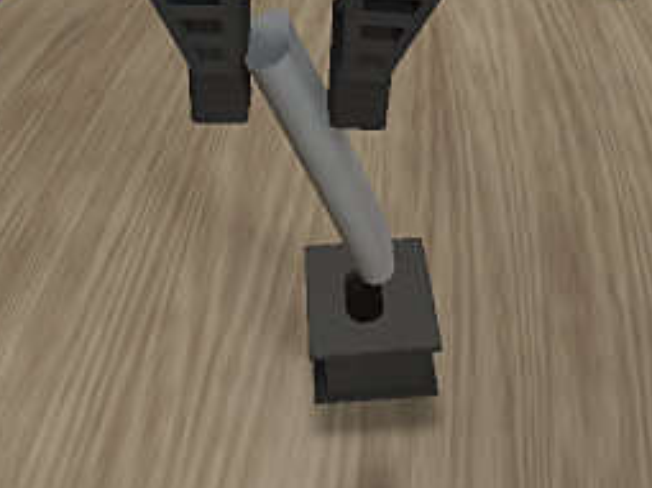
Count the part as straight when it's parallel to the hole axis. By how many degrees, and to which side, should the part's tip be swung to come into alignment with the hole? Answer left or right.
16 degrees, left

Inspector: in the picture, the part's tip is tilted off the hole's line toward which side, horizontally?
Right

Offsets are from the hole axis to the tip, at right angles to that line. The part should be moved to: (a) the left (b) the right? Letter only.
a

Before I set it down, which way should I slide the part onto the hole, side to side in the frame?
Left

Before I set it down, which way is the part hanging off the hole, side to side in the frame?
Right

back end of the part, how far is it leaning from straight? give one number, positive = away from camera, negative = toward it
-6°

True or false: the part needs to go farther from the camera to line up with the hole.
True
